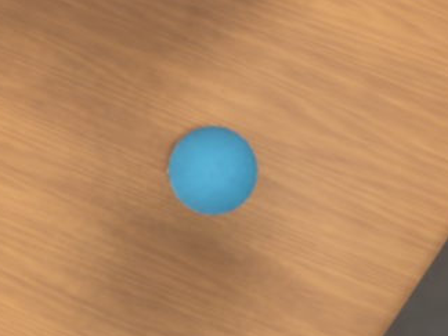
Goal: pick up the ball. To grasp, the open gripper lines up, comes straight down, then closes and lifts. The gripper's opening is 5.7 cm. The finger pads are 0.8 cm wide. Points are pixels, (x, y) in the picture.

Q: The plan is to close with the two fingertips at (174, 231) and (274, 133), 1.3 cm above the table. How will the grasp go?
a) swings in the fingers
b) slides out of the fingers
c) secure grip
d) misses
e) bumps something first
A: c
